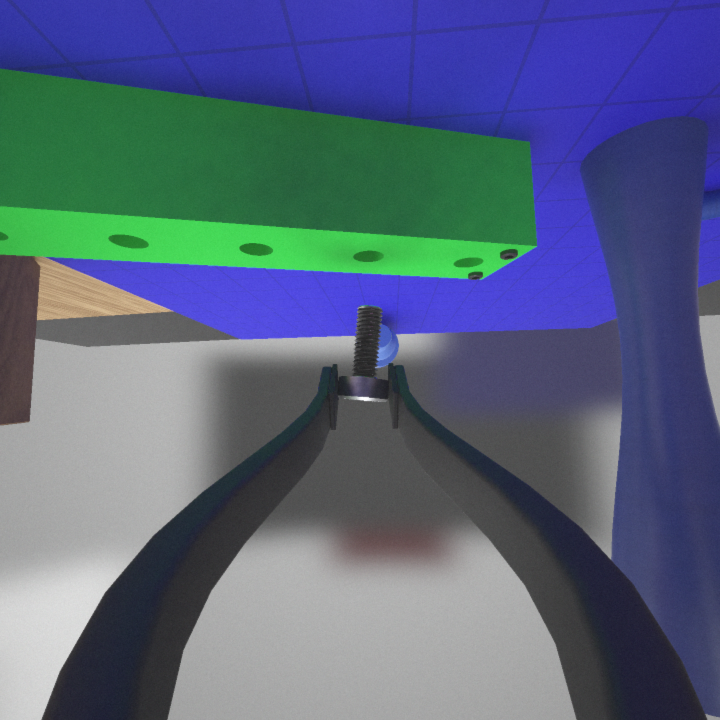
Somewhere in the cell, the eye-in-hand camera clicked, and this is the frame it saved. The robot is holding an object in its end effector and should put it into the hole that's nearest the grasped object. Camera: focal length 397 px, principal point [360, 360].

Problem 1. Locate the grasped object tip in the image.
[370, 308]
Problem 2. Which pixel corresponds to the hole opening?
[368, 256]
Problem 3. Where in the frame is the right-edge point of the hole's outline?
[384, 256]
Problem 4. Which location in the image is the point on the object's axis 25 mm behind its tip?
[363, 390]
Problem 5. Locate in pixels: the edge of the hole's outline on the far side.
[368, 262]
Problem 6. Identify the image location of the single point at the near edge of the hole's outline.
[368, 250]
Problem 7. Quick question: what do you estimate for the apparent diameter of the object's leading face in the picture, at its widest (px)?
25 px
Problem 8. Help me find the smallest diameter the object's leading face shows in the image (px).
6 px
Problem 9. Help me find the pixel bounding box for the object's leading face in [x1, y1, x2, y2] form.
[357, 305, 382, 311]
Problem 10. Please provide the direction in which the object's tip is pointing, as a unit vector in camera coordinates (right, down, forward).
[0.09, -0.99, 0.11]
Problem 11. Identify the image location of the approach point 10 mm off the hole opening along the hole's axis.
[369, 289]
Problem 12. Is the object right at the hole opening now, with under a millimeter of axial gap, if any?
no
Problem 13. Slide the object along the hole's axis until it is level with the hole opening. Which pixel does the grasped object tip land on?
[369, 261]
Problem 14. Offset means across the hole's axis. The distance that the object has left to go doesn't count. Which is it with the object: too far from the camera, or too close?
Too far from the camera, 4.3 mm.
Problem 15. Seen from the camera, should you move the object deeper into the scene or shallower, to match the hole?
Shallower
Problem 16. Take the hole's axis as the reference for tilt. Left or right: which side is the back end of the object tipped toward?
Left
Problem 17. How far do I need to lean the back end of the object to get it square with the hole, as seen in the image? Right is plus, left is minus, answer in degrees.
6°
